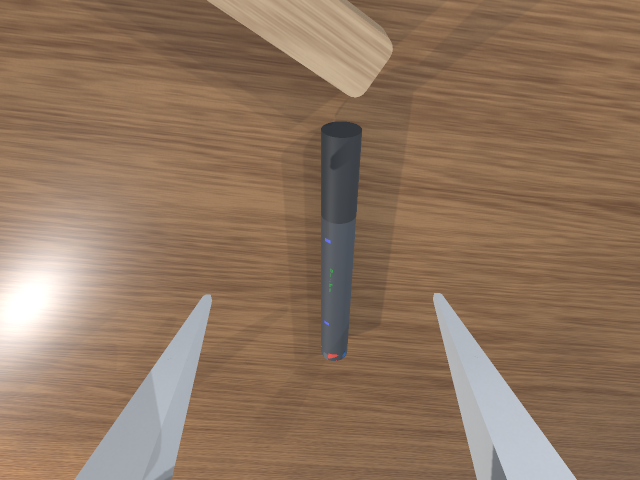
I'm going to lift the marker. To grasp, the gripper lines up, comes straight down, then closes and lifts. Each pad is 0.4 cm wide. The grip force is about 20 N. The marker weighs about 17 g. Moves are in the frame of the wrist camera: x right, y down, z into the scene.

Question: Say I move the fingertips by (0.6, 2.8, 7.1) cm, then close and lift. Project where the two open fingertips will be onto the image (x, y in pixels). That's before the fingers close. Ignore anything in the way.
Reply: (254, 328) and (409, 327)

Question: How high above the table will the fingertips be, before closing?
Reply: 0.8 cm

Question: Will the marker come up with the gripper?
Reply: Yes

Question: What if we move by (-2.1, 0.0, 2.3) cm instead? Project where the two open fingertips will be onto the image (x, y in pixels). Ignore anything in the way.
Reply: (178, 290) and (373, 288)

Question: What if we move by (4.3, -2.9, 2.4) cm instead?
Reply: (319, 226) and (513, 224)

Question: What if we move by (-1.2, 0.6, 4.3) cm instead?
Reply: (211, 297) and (387, 295)
